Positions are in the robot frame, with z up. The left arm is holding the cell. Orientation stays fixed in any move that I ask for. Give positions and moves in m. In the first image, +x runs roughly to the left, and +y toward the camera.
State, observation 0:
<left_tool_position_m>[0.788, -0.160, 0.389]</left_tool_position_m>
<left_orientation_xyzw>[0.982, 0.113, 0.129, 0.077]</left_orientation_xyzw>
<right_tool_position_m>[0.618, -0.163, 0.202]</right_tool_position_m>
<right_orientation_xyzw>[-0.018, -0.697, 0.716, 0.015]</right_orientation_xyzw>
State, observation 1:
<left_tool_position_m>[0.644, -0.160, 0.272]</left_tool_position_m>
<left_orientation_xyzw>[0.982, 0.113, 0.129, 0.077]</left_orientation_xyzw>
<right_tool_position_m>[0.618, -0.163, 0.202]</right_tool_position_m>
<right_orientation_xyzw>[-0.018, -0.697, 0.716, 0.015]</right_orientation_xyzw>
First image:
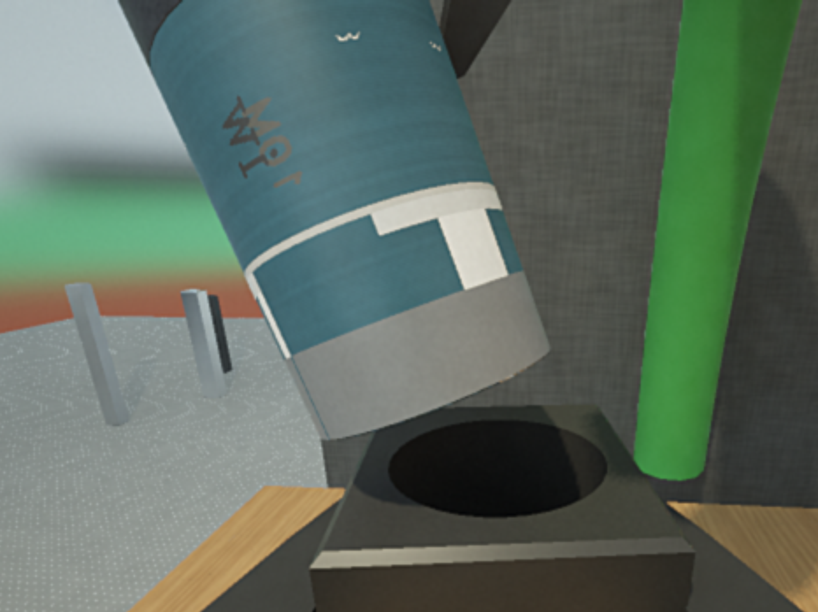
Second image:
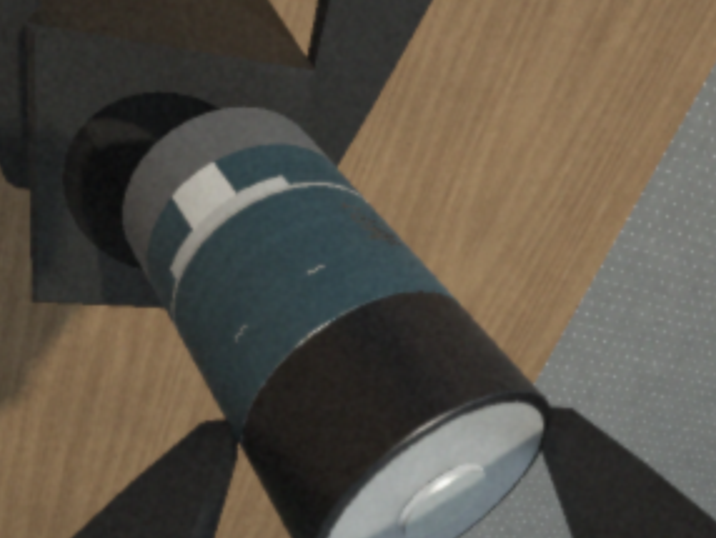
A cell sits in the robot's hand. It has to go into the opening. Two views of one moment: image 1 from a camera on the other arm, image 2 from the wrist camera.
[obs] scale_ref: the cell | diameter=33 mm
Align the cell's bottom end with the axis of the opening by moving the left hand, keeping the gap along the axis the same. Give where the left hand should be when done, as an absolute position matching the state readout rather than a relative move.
[0.636, -0.165, 0.272]
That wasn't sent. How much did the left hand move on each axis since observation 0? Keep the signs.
[-0.144, 0.000, -0.117]
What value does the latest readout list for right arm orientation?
[-0.018, -0.697, 0.716, 0.015]
